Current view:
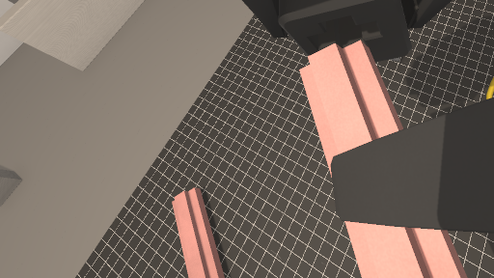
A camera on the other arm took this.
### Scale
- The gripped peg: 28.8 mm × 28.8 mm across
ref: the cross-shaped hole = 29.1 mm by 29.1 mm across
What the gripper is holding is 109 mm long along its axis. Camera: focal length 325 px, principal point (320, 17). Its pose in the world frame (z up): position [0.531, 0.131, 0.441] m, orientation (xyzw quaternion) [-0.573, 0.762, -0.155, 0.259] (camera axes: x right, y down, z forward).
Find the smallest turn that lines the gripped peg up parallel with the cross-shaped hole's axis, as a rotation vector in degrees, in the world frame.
[1, 6, -13]
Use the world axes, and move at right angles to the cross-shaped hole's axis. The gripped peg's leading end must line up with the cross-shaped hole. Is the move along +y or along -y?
-y
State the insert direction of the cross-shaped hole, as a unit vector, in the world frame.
[0.99, -0.16, 0.01]
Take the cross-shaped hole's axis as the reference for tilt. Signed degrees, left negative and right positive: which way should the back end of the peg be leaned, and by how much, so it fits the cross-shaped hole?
-14°
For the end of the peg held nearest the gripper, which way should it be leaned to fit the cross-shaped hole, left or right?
left
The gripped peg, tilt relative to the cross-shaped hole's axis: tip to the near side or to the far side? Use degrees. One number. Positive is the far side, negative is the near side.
-5
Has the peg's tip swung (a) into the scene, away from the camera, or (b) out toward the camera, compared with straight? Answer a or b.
b
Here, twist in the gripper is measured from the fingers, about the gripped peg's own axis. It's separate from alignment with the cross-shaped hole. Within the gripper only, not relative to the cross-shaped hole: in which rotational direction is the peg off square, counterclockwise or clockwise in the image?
Counterclockwise
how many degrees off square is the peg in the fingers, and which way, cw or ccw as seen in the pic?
6° ccw
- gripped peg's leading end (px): (334, 58)
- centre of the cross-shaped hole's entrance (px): (345, 36)
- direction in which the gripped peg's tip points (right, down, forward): [-0.30, -0.83, 0.48]
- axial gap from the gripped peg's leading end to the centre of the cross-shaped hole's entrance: 9.0 mm
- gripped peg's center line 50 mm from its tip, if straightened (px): (346, 190)
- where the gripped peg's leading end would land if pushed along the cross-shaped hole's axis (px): (333, 40)
